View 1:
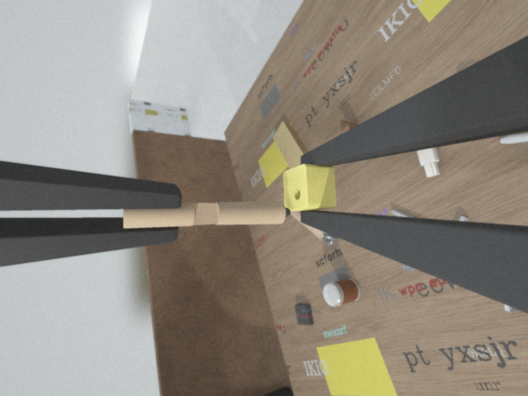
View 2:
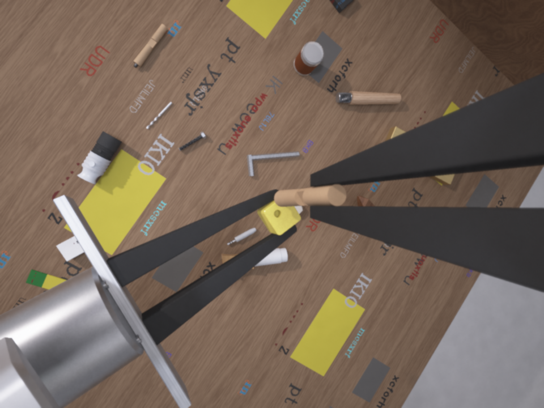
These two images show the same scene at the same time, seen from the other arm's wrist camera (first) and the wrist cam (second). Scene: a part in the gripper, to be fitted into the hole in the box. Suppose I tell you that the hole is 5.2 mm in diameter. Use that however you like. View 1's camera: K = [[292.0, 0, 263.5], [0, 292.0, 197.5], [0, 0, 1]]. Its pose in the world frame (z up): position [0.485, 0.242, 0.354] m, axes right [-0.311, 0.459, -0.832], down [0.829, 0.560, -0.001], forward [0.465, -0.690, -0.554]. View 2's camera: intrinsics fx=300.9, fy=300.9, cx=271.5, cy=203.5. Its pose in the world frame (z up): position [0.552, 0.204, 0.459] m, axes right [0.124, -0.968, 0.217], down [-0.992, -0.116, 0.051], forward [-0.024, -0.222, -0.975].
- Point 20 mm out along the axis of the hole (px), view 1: (258, 193)

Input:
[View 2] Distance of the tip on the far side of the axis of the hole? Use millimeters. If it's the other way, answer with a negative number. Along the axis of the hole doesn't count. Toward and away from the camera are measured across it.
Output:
1

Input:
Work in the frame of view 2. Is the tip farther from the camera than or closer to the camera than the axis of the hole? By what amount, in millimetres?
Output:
1 mm farther
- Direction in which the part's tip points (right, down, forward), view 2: [-0.33, 0.01, 0.94]
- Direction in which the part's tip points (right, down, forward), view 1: [0.90, 0.00, 0.44]
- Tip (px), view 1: (288, 212)
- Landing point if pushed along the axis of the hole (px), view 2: (278, 198)
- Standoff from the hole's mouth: 1 mm
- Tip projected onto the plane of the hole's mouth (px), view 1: (291, 212)

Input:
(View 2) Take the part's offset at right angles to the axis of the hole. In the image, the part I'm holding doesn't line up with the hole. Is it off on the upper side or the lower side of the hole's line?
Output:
upper

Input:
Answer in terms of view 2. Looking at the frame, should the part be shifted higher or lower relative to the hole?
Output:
Lower
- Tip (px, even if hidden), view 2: (279, 198)
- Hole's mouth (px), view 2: (277, 213)
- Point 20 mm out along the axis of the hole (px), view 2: (289, 214)
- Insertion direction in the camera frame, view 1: [0.90, 0.01, 0.44]
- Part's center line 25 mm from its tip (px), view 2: (294, 197)
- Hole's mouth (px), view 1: (297, 194)
